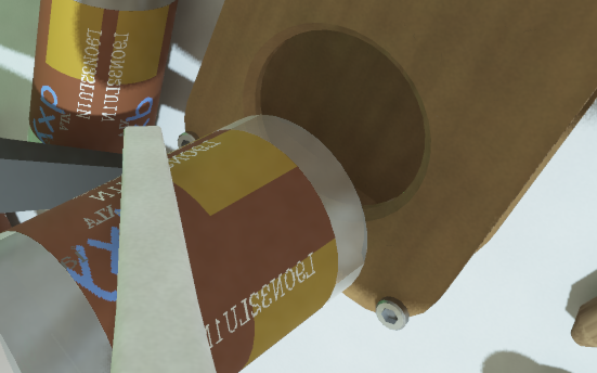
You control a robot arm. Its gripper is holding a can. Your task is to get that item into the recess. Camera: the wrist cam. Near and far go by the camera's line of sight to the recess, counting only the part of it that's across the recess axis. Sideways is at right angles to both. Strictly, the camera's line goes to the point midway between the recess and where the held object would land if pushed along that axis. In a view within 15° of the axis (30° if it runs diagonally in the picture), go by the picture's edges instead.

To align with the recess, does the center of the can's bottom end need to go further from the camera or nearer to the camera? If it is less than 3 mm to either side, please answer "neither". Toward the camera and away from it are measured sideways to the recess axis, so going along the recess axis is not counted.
Nearer
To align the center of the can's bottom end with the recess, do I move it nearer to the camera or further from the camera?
Nearer
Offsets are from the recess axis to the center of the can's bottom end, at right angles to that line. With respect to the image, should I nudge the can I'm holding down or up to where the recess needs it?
up
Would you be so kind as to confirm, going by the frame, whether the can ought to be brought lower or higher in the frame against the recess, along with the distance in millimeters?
Higher, 8.8 mm
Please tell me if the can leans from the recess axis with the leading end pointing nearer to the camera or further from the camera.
Nearer
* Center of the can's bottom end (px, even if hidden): [289, 202]
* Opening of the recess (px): [328, 124]
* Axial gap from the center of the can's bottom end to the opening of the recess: 13.9 mm
